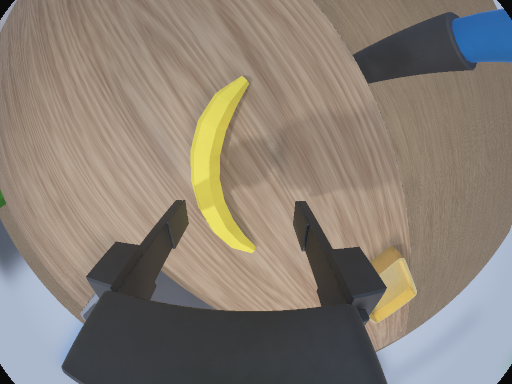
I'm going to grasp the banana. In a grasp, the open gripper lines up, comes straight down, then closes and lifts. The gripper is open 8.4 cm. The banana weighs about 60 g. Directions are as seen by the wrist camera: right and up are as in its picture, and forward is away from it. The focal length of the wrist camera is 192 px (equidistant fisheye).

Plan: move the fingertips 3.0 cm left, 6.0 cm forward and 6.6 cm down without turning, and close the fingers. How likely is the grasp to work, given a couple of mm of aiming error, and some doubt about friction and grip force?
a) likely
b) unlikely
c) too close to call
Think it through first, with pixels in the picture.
Open fingertips: [184, 261] and [255, 264]
Their height above the table: 0.8 cm
Way in: clear.
Between the pads: nothing. They close 0.8 cm to the side of it.
Answer: b

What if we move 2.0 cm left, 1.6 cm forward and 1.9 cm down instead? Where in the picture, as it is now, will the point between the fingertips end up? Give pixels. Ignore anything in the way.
[218, 232]
